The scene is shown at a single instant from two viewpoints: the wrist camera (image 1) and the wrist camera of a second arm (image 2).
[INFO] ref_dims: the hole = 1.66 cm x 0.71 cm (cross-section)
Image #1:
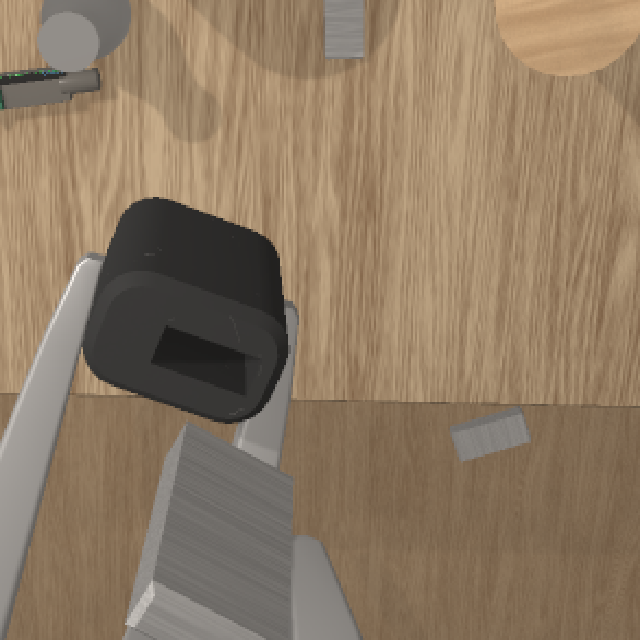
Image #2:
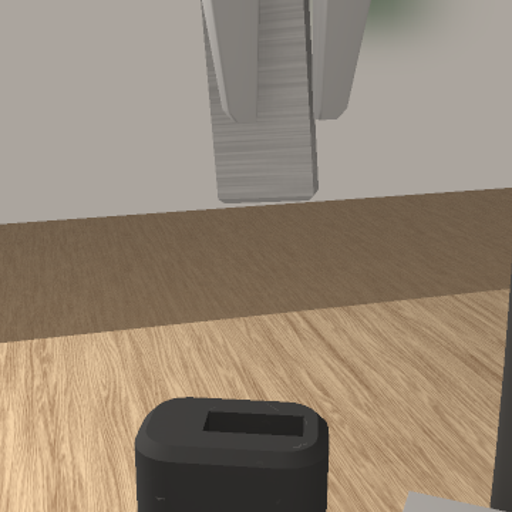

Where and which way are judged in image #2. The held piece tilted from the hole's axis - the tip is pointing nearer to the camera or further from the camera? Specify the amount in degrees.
Nearer, 1°
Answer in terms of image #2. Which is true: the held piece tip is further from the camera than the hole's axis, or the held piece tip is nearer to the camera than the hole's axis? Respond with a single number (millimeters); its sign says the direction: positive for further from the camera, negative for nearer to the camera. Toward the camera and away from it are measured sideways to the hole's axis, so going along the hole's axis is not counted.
5.7
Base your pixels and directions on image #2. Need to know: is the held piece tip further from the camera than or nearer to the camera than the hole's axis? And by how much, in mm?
Further, 5.7 mm
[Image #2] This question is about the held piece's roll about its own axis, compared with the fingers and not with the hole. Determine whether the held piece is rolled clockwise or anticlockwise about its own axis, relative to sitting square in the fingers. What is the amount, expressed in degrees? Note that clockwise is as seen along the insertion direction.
Clockwise, 29°
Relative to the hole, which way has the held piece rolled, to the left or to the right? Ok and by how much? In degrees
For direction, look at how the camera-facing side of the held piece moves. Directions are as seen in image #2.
Left, 7°
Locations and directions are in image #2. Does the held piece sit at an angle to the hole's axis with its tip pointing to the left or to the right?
Right
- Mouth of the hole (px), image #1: (206, 361)
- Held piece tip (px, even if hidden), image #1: (229, 463)
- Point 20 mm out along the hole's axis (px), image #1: (203, 426)
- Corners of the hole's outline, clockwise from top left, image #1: (165, 325), (262, 359), (246, 396), (150, 363)
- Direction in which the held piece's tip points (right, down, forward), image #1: [0.05, -0.23, 0.97]
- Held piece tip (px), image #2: (269, 199)
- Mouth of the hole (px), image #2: (254, 423)
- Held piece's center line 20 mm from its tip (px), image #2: (260, 72)
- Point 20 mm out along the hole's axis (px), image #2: (255, 311)
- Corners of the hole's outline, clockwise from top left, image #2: (208, 411), (304, 416), (303, 436), (202, 431)
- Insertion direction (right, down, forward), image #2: [0.00, 0.96, 0.28]
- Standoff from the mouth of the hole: 37.2 mm
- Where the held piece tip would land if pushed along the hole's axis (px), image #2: (266, 408)
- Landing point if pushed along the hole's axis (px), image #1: (229, 333)
